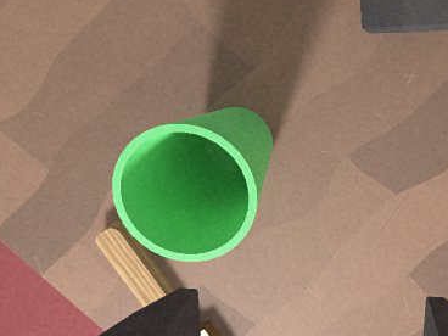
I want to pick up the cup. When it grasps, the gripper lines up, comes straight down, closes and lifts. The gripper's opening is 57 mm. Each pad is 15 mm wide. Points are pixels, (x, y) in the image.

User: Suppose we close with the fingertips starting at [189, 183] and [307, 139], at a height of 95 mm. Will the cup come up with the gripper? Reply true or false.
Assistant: true
